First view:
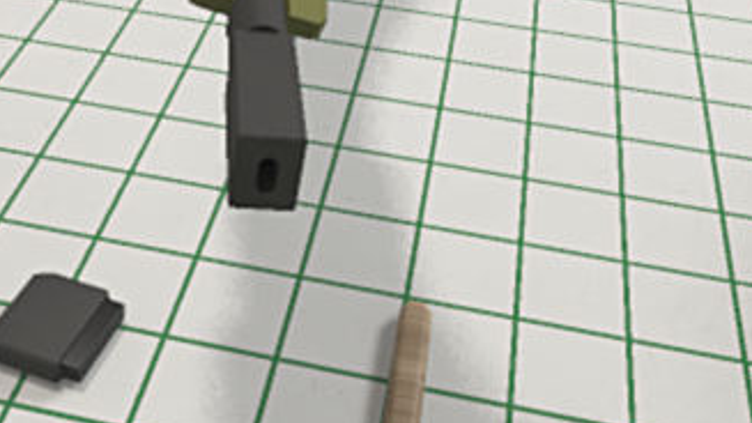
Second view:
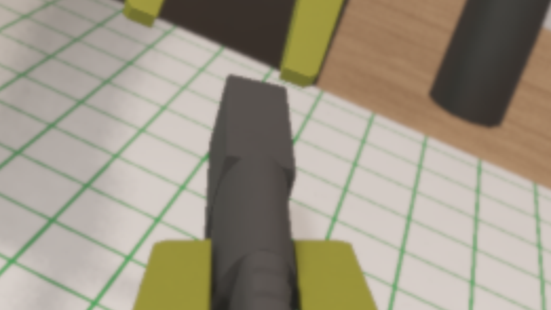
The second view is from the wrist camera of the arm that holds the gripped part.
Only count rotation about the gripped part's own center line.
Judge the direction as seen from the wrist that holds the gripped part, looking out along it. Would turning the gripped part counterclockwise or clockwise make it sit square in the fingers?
counterclockwise
